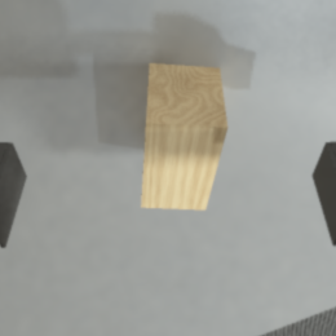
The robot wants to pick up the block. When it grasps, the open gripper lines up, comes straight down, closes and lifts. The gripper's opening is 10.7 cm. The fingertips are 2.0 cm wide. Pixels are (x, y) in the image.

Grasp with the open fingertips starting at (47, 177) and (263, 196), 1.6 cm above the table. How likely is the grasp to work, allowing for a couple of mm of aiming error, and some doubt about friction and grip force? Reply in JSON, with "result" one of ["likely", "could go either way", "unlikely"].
{"result": "unlikely"}
